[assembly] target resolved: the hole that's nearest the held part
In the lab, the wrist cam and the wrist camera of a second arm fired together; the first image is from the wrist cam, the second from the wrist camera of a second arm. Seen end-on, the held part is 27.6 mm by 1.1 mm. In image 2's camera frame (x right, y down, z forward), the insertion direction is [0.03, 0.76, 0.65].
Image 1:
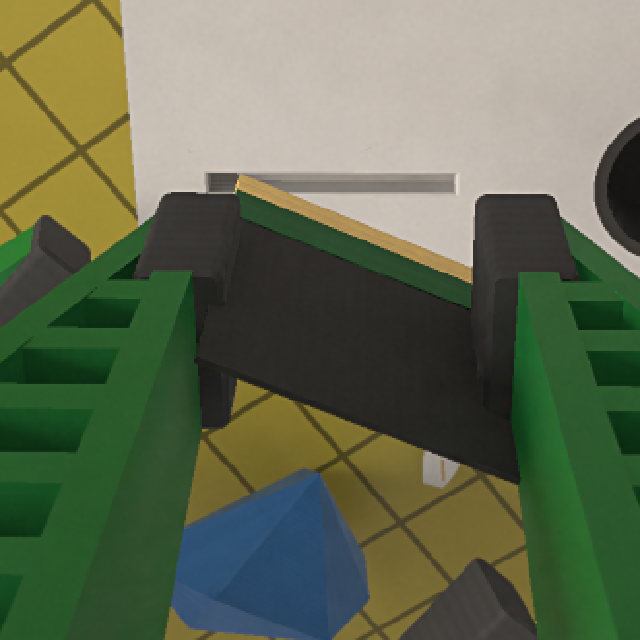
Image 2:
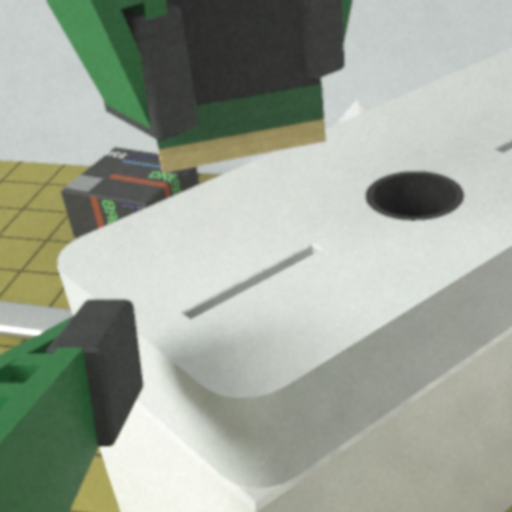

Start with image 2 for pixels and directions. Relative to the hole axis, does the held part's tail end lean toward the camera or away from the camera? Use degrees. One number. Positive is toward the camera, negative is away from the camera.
0
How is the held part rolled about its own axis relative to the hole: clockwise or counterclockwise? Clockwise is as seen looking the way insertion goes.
clockwise
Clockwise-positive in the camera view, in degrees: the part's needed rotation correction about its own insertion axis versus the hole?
-24°
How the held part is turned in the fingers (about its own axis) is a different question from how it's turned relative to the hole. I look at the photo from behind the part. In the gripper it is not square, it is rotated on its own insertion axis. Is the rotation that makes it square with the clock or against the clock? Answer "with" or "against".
against
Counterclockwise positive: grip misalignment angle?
-24°
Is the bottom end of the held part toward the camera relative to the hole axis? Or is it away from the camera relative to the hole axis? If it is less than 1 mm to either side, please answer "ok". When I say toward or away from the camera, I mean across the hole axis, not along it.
away
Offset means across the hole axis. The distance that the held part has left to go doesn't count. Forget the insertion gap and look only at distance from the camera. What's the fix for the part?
Move it toward the camera.
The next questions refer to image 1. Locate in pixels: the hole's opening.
(331,184)
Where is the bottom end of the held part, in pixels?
(364,229)
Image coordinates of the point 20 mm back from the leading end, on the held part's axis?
(363,320)
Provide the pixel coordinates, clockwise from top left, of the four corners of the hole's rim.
(207,173), (456,174), (455,194), (208,193)
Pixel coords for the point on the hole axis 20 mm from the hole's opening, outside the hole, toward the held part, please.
(326,256)
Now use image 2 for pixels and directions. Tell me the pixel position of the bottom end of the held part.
(245,155)
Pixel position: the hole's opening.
(254,279)
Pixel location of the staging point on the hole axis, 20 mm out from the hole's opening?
(240,177)
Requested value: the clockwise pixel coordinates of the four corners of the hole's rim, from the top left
(182,312), (312,244), (320,249), (190,318)
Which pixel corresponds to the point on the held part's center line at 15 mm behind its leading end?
(234,66)
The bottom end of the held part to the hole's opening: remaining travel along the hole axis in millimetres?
21.1 mm
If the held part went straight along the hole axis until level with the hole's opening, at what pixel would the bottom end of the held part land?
(259,262)
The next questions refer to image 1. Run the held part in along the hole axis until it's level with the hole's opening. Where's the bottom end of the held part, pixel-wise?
(366,155)
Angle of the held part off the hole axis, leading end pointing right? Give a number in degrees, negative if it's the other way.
0
